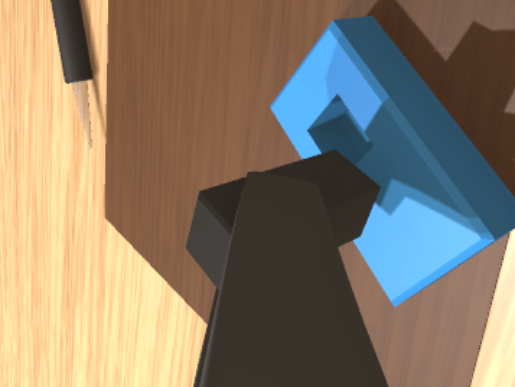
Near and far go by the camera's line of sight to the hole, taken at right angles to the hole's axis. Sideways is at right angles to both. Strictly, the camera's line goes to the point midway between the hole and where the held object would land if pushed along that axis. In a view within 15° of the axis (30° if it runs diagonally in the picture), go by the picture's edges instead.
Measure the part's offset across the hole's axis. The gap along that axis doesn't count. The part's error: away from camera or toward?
Toward the camera.
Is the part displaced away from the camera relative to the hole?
No
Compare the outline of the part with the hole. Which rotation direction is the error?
Counterclockwise
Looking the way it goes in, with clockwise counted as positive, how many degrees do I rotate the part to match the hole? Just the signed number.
+20.8
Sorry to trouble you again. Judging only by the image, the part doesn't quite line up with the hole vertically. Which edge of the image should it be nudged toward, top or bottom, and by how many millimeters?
Top, 16 mm
